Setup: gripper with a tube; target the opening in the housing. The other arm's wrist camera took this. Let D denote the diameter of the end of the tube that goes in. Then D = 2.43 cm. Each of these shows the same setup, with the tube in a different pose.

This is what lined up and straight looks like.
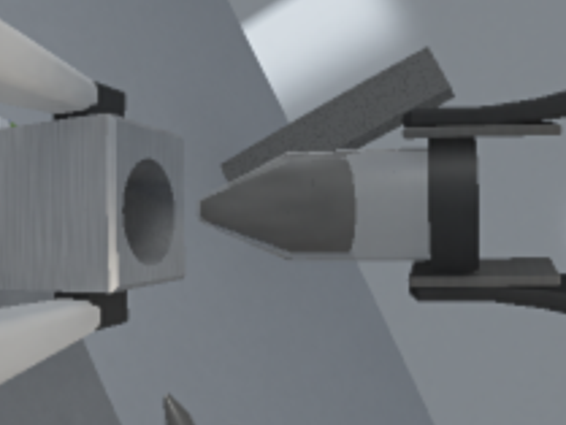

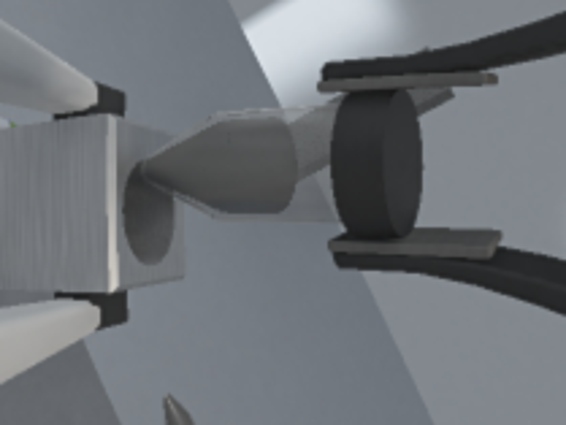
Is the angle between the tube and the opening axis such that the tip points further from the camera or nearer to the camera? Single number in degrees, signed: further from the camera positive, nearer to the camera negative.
10

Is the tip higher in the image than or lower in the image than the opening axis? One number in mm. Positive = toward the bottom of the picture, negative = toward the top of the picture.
-10

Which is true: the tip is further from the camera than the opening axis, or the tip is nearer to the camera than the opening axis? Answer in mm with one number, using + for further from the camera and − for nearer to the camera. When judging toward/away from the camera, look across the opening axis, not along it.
-1

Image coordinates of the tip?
(148, 169)

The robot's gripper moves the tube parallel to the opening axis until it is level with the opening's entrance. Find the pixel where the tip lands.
(146, 169)

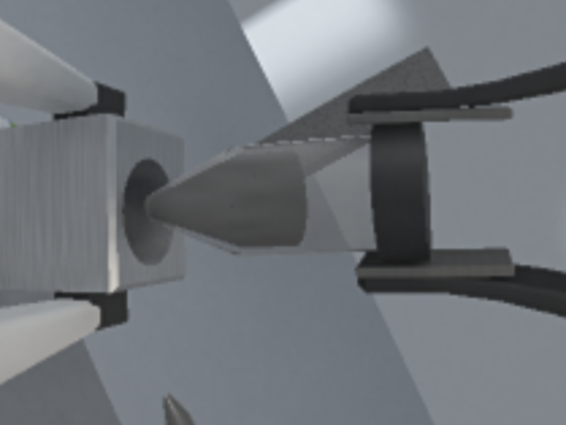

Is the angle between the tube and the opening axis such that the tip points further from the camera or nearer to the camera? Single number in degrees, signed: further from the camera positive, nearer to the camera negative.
0

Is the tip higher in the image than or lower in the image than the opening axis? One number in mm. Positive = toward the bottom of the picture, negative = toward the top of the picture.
-1

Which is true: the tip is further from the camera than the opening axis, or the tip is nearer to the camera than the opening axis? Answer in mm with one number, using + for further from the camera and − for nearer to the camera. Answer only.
-5

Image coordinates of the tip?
(151, 208)

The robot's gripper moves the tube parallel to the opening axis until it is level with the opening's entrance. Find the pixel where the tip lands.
(139, 208)

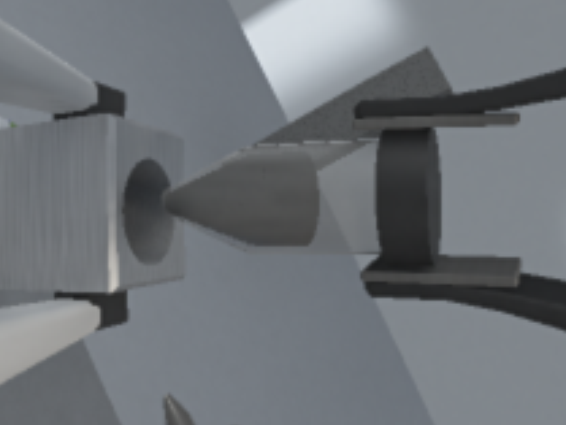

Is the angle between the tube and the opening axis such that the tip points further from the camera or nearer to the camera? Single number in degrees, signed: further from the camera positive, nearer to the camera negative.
4

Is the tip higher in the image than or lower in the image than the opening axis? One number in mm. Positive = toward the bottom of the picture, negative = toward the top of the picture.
-2

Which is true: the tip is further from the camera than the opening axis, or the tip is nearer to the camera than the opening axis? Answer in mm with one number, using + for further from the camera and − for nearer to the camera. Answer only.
-1

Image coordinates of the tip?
(167, 202)

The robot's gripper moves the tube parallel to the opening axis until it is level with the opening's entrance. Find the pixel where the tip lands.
(149, 203)

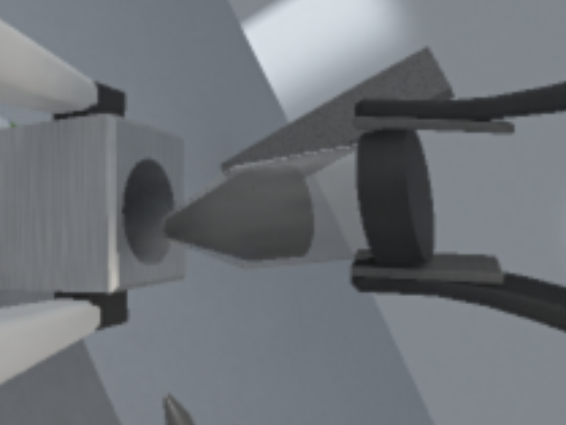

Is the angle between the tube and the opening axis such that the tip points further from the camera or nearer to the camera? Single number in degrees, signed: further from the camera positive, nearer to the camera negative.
6

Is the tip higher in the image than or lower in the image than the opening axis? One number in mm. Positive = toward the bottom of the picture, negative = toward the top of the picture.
4

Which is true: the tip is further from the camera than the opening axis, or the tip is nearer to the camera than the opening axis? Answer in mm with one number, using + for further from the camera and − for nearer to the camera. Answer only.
3

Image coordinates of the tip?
(167, 228)

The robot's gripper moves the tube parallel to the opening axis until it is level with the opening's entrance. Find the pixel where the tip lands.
(157, 229)

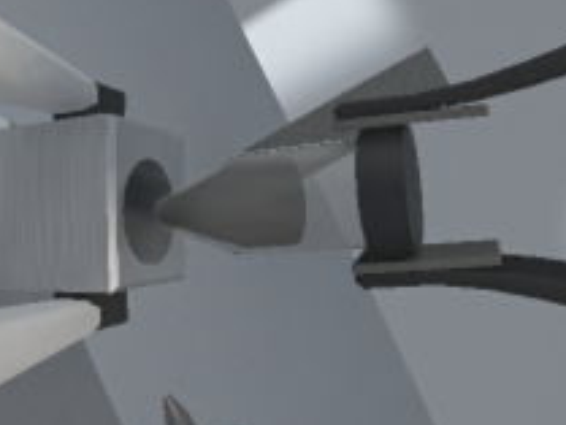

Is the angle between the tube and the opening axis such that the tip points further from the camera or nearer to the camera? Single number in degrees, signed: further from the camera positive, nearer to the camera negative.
3

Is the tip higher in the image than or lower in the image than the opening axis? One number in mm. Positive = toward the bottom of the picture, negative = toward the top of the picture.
0

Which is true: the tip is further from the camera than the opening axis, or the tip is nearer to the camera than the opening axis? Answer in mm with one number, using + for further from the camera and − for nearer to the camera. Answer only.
4

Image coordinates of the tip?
(160, 213)

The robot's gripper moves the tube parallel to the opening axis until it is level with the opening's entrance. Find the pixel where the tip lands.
(159, 213)

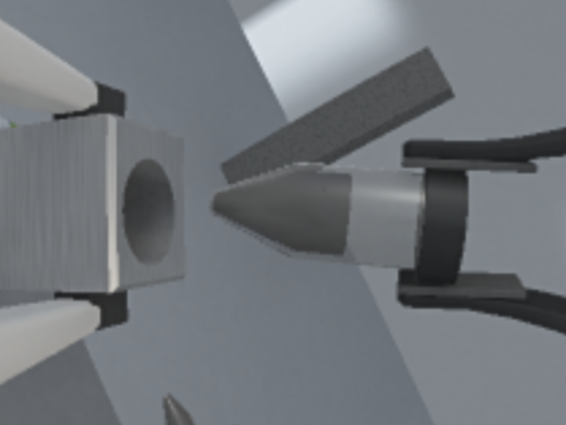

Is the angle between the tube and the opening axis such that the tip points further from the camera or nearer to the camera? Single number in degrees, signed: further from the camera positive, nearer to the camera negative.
-7

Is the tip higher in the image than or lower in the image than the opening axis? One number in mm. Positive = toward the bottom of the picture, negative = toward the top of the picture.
-2

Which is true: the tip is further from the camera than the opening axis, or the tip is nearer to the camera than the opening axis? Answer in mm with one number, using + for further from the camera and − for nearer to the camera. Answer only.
14

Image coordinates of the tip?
(212, 202)

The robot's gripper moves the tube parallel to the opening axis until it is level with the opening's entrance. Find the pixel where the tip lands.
(176, 204)

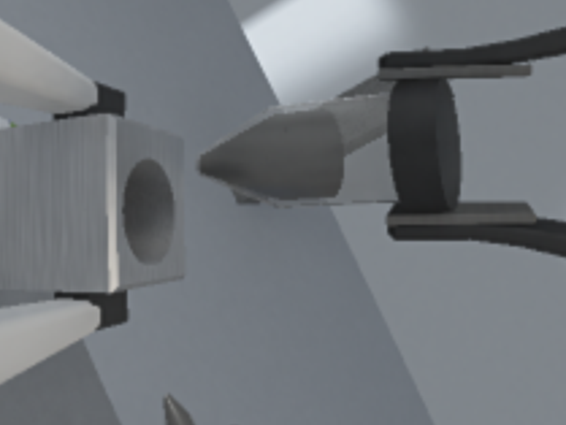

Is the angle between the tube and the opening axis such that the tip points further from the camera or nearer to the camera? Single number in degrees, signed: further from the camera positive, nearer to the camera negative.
9

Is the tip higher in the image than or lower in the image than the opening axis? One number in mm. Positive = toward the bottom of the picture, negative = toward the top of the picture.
-11

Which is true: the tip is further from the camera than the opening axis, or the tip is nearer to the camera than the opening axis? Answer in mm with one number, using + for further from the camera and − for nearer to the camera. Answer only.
11

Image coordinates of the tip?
(201, 165)

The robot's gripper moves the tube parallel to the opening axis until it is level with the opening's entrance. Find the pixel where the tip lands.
(169, 167)
